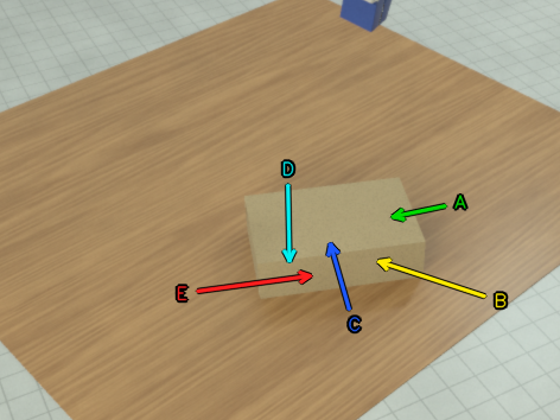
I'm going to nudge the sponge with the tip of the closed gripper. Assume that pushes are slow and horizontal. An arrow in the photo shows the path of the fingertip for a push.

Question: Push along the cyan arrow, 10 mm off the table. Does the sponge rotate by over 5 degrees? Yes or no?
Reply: Yes
